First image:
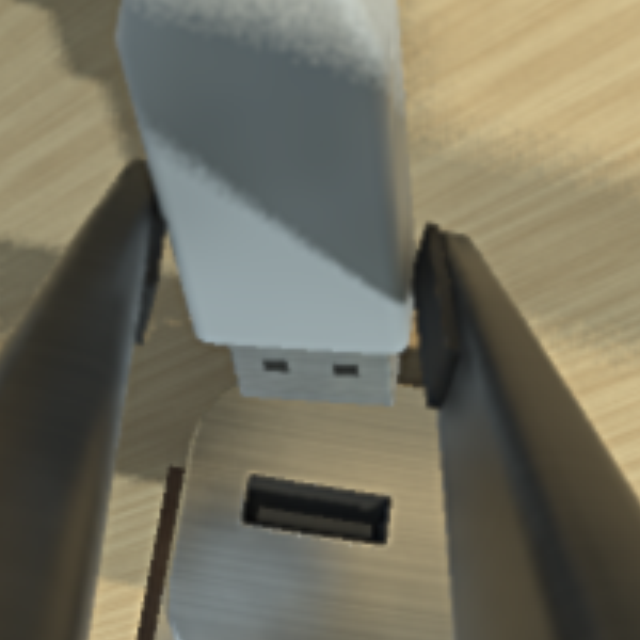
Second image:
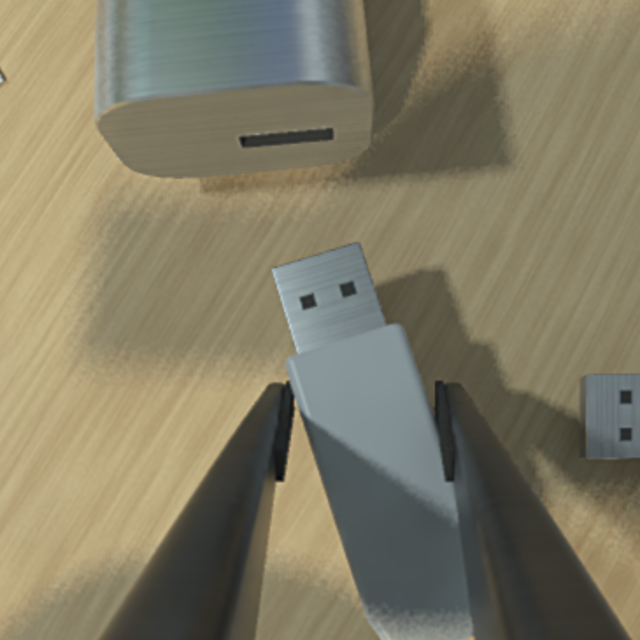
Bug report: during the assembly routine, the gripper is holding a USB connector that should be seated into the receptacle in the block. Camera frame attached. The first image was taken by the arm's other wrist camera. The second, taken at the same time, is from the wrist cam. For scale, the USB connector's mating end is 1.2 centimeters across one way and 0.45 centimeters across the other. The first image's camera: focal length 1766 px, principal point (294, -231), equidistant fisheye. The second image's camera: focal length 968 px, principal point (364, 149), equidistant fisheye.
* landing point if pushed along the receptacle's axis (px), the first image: (295, 463)
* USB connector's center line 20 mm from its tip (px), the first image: (296, 241)
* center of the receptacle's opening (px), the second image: (286, 138)
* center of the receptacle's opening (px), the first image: (317, 510)
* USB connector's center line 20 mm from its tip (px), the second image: (362, 404)
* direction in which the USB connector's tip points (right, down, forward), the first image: [0.09, 0.74, 0.66]
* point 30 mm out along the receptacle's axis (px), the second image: (305, 367)
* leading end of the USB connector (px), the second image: (315, 258)
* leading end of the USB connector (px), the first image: (320, 377)
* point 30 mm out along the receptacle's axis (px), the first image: (374, 335)
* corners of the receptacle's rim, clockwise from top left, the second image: (237, 136), (333, 127), (334, 139), (242, 148)
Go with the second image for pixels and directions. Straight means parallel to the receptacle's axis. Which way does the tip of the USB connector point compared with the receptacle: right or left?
Left
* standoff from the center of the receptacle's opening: 15 mm
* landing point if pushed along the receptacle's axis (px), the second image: (306, 146)
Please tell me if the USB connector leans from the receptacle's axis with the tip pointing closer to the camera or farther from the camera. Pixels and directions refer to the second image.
farther
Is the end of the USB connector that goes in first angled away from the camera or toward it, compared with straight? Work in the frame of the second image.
away
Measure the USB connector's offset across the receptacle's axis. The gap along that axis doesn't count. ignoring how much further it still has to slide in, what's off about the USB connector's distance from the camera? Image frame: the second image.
it's too far
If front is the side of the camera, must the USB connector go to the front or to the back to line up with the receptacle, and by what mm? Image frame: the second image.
To the front, 4 mm.
